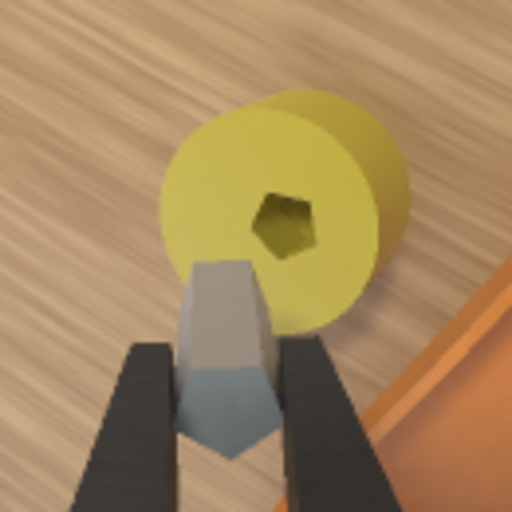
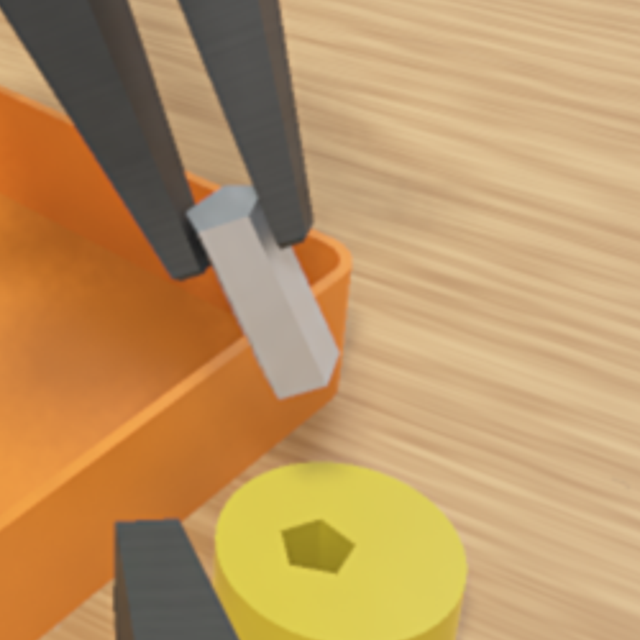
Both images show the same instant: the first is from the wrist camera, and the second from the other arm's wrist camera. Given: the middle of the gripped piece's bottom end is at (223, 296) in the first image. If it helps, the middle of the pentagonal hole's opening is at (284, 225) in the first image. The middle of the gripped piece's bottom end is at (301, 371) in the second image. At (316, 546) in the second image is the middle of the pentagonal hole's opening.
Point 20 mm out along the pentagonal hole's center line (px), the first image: (241, 258)
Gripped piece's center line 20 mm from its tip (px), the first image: (226, 358)
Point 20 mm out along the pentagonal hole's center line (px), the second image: (325, 460)
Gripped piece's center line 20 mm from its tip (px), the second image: (255, 274)
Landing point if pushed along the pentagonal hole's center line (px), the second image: (286, 546)
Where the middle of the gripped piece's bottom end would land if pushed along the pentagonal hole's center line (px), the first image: (312, 224)
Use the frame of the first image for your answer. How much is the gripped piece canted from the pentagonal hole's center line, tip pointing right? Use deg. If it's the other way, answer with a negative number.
-25
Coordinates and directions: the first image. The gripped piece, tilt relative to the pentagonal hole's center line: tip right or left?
Left
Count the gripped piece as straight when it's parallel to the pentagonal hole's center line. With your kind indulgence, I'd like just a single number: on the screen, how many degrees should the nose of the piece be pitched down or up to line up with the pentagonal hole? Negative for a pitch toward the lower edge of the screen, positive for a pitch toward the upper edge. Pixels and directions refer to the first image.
-2°
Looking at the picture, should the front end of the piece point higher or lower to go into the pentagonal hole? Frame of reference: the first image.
lower
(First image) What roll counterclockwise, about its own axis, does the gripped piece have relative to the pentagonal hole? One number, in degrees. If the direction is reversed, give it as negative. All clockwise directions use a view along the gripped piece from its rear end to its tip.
9
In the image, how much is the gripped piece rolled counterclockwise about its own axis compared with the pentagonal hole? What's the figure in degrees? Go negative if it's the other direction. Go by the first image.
9
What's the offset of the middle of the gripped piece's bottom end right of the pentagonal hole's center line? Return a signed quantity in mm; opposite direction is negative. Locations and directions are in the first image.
5.3
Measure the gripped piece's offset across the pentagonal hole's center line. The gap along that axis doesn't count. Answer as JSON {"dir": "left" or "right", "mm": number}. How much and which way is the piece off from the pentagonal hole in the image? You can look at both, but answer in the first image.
{"dir": "right", "mm": 5.3}
